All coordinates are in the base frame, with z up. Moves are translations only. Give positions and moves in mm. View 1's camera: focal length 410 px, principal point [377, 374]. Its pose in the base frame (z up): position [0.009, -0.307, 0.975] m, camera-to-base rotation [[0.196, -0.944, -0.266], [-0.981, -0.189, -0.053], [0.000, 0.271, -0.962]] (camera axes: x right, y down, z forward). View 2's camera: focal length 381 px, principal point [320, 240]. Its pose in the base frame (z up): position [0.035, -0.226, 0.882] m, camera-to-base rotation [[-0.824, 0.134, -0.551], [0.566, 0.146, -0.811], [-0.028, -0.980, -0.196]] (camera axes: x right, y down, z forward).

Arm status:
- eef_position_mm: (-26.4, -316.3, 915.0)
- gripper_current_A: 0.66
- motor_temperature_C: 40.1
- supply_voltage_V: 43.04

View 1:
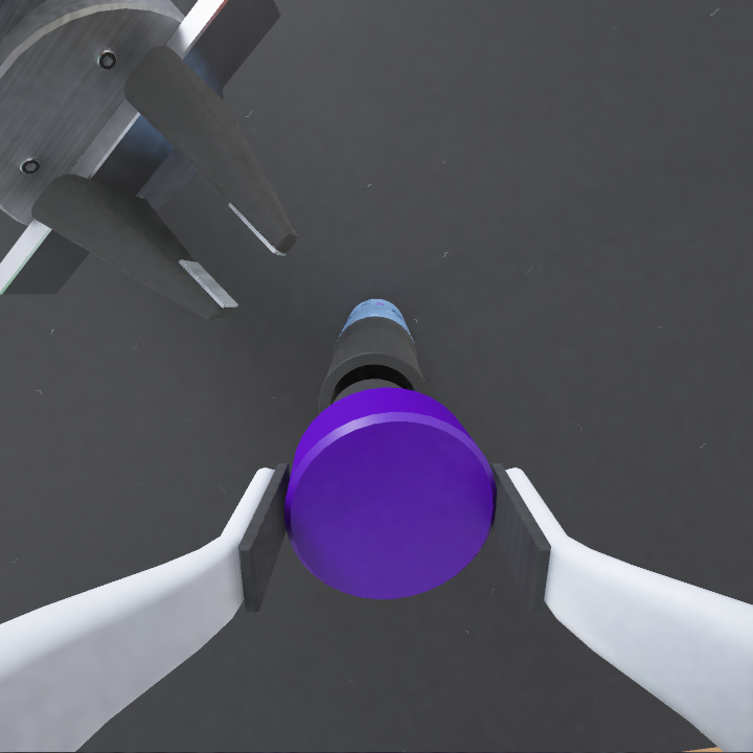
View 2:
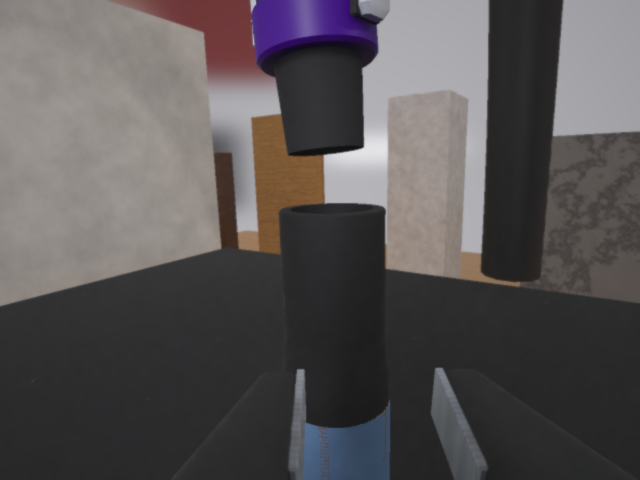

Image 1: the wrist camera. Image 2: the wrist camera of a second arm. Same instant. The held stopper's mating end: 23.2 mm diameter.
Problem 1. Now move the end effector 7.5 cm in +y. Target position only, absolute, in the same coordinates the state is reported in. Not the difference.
(-26.4, -241.3, 915.0)

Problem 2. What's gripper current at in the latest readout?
0.66 A
